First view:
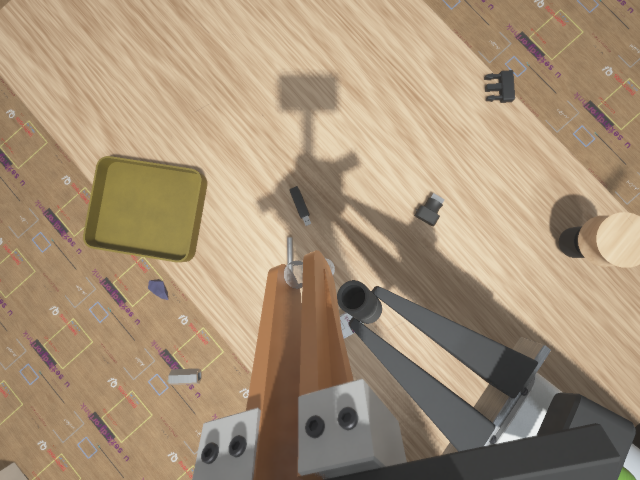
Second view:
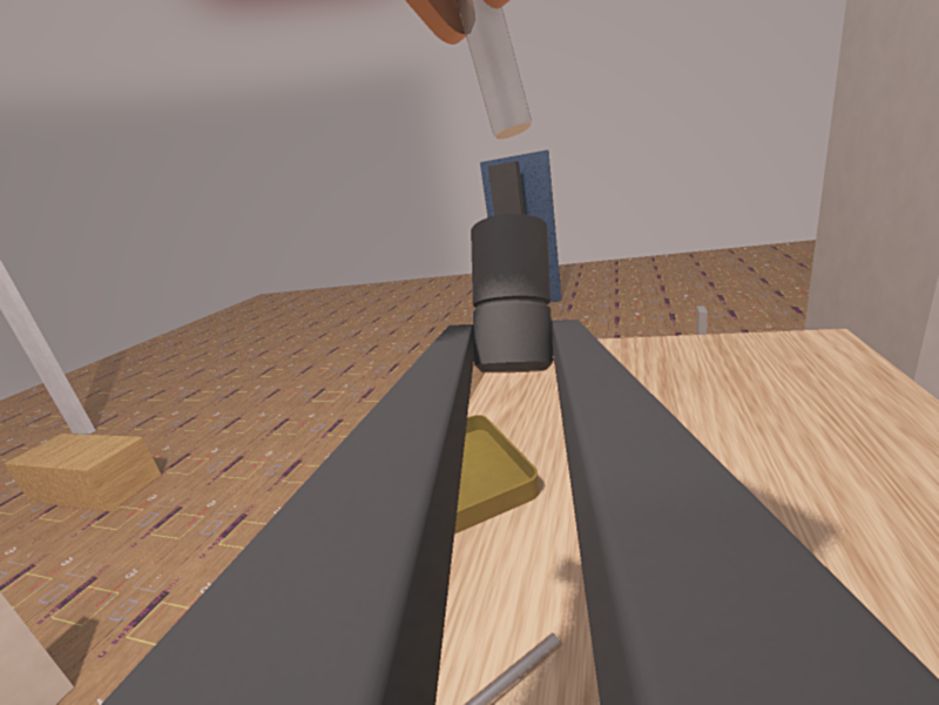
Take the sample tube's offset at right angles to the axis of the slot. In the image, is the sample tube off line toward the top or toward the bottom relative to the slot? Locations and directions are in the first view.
Toward the top

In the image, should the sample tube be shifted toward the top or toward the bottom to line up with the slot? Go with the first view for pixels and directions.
Toward the bottom

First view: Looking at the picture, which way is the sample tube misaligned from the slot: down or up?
Up

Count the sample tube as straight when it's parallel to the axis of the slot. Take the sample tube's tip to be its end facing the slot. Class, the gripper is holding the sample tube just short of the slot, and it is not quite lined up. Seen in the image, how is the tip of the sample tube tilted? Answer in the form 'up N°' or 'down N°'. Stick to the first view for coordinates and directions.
up 21°

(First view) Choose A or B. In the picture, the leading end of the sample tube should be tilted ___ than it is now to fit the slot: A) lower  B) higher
A

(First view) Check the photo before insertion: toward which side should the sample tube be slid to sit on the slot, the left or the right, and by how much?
The right, 5.0 mm

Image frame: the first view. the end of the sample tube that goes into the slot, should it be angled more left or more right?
right
